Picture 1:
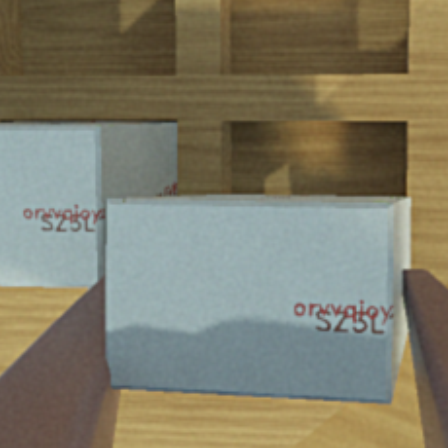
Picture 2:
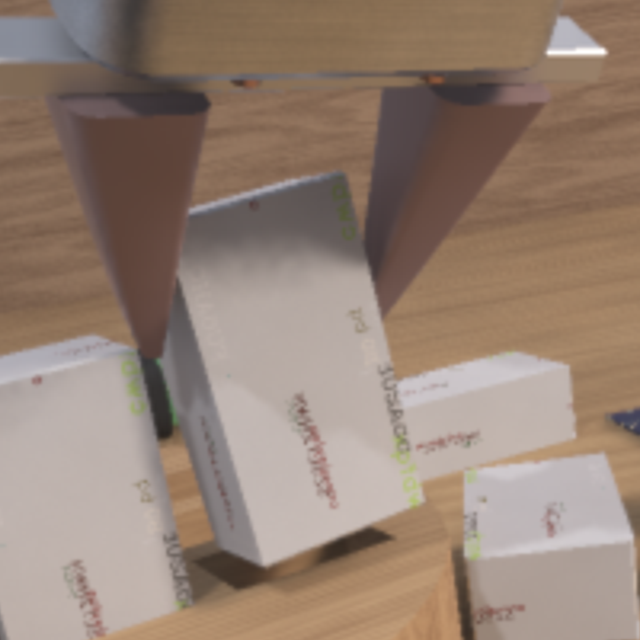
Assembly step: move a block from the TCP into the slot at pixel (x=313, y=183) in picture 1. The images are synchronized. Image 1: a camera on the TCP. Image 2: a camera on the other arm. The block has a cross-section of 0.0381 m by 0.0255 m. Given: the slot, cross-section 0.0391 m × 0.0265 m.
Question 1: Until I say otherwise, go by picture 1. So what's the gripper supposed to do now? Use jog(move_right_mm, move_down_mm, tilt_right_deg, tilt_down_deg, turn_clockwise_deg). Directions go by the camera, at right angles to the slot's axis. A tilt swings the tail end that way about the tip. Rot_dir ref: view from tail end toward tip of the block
jog(-0.9, -14.6, 4, 5, 0)
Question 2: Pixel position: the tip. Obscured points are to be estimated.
(314, 259)
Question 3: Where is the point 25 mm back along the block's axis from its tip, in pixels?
(295, 270)
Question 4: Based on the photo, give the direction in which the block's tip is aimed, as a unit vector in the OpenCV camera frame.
[0.18, -0.01, 0.98]
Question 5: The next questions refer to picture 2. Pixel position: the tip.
(320, 527)
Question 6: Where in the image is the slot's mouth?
(293, 549)
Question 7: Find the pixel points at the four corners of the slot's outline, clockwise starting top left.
(190, 560), (342, 513), (397, 538), (237, 591)
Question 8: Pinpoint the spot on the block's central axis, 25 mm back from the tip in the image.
(288, 413)
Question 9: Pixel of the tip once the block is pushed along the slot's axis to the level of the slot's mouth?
(326, 564)
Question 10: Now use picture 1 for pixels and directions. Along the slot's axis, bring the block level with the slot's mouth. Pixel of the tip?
(317, 252)
